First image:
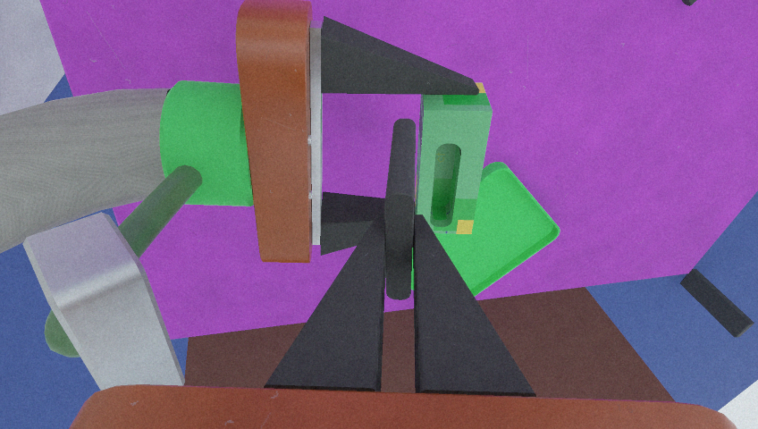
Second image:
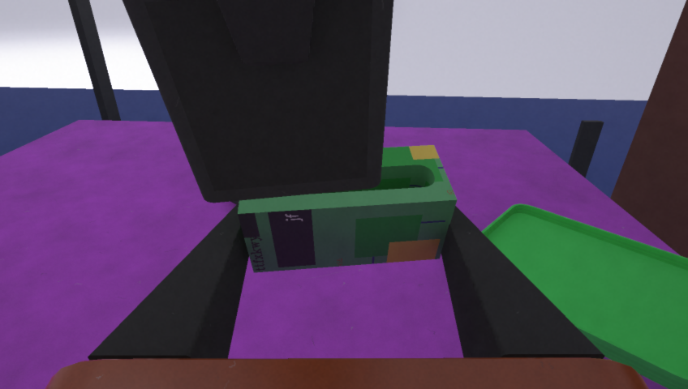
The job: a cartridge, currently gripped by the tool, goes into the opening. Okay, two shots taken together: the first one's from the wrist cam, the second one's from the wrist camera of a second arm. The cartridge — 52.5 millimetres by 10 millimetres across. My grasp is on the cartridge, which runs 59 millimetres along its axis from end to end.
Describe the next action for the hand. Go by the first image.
Shift the cartridge 20.0 mm right and 27.2 mm to the far side. Then guide it straight in.

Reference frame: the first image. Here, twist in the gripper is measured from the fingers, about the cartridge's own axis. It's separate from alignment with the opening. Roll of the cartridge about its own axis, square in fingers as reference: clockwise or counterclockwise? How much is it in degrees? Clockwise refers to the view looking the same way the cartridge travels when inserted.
0.0°
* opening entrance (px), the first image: [444, 188]
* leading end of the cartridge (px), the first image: [403, 169]
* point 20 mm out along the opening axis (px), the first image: [447, 210]
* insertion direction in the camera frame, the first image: [0.05, -0.63, 0.77]
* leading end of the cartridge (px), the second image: [293, 184]
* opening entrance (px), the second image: [362, 179]
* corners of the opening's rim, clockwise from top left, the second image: [289, 172], [429, 164], [438, 186], [289, 195]
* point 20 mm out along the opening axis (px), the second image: [364, 135]
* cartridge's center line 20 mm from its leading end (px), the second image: [284, 129]
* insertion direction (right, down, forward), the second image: [0.00, 0.70, 0.71]
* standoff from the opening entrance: 20.4 mm
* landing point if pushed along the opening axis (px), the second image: [298, 229]
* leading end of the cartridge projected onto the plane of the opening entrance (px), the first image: [403, 148]

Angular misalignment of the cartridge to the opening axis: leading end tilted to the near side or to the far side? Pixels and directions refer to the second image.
far side

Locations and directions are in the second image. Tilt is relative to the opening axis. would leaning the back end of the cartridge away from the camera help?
yes

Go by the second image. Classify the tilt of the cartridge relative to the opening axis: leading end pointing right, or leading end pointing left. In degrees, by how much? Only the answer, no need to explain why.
1.4° right
